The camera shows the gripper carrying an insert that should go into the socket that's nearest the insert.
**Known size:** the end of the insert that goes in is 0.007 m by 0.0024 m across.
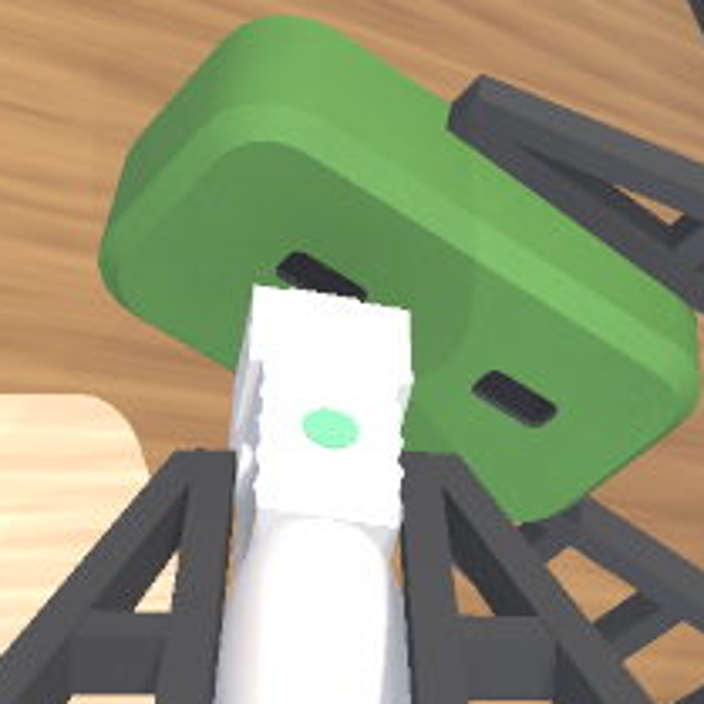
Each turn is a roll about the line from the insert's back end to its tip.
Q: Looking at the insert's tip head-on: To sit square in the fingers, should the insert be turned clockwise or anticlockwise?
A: clockwise

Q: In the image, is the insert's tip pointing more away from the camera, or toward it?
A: away
